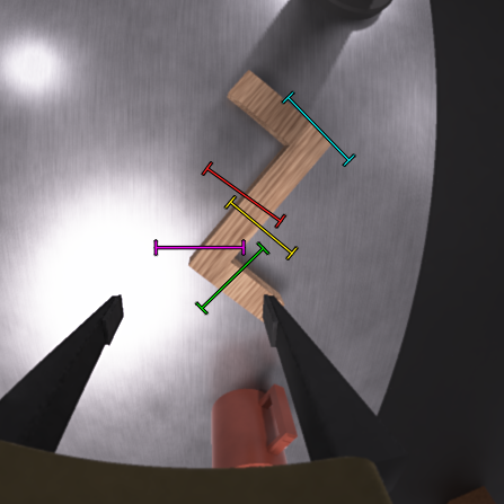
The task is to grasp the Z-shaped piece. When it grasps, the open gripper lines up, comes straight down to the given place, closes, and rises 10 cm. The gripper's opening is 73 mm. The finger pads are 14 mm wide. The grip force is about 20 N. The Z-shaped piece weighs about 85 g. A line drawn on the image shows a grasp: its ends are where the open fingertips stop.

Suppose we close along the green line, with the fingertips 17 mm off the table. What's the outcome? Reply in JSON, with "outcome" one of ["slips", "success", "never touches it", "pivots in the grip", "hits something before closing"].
{"outcome": "success"}
